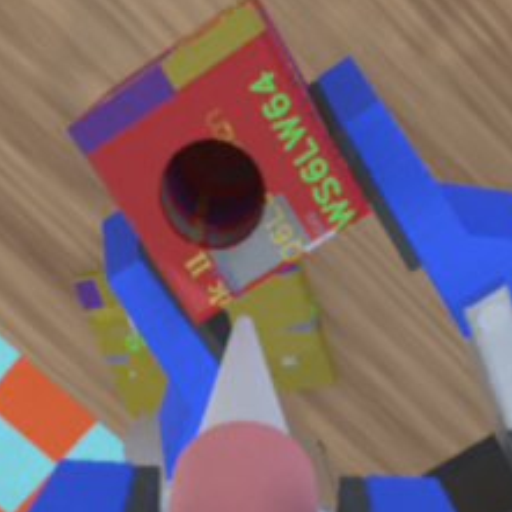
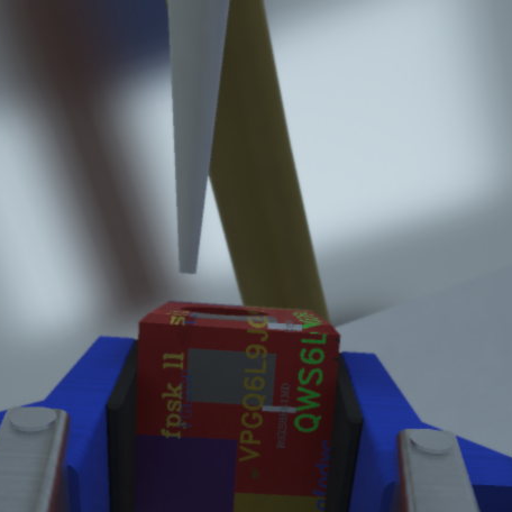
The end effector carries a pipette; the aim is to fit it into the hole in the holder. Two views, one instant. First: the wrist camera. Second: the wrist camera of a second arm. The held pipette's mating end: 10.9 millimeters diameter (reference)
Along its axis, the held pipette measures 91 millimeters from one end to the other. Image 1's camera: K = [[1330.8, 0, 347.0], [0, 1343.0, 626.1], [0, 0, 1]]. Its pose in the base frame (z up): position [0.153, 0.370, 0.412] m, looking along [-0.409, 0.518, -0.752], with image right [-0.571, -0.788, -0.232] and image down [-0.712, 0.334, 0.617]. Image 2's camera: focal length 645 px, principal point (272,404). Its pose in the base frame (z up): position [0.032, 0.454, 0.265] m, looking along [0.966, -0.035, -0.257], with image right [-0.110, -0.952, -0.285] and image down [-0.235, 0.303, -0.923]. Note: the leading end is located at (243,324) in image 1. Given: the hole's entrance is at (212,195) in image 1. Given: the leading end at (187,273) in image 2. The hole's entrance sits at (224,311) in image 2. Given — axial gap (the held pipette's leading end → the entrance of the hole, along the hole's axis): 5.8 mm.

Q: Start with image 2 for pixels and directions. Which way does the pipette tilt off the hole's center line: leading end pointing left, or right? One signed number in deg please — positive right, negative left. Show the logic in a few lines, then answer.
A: Leading end at (187,273)
30 mm back along its center line: (197,16)
If it were straight, that would be at (198,18)
The difference has a component of 0.1 px left
At about 8.47 px/mm, that's 0.1 / 8.47 = 0.0 mm
Its tail end leans asin(0.0 / 30) = 0° that way
Answer: 0

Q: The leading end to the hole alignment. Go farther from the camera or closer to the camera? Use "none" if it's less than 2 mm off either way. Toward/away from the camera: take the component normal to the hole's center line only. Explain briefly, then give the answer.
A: Leading end at (187,273), hole at (224,311)
Gap along the axis ≈ 5.8 mm
Pushed straight in, it lands at (185,317)
Its miss has a component of 8.7 px closer to the camera
Scale that way ≈ 0.61 px/mm
Offset = 8.7 / 0.61 = 14.3 mm
Answer: farther

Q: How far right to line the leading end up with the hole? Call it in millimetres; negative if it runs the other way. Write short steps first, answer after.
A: Leading end at (187,273), hole at (224,311)
Gap along the axis ≈ 5.8 mm
Pushed straight in, it lands at (185,317)
Its miss has a component of 38.4 px left
Scale that way ≈ 7.03 px/mm
Offset = 38.4 / 7.03 = 5.5 mm
Answer: +5.5

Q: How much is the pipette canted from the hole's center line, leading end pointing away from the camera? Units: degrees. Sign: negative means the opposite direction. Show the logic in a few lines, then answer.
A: Leading end at (187,273)
30 mm back along its center line: (197,16)
If it were straight, that would be at (198,18)
The difference has a component of 2.2 px closer to the camera
At about 3.01 px/mm, that's 2.2 / 3.01 = 0.7 mm
Its tail end leans asin(0.7 / 30) = 1° that way, so its leading end points farther from the camera
Answer: +1
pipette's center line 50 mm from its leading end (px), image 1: (243,466)
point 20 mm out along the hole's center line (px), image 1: (206,224)
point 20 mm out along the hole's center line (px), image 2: (232,175)
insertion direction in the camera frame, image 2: [-0.07, 0.97, 0.22]
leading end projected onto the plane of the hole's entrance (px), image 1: (244,313)

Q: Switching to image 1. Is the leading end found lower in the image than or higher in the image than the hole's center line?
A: lower

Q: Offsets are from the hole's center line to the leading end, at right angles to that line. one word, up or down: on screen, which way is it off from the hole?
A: down
